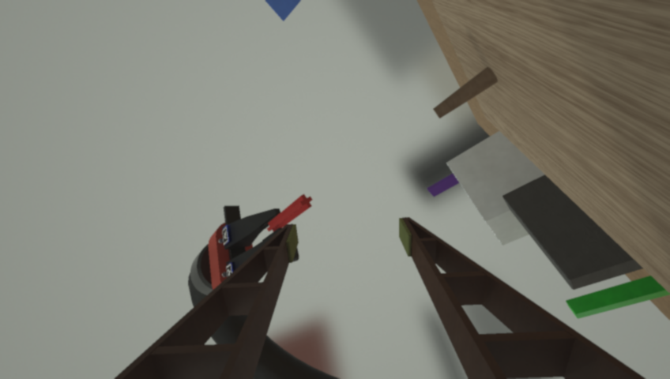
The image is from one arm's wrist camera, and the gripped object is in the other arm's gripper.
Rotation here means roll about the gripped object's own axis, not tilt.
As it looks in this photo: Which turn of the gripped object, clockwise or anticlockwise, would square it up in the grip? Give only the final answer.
clockwise
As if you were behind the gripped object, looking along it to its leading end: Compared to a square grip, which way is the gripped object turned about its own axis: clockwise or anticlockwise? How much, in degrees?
clockwise, 24 deg
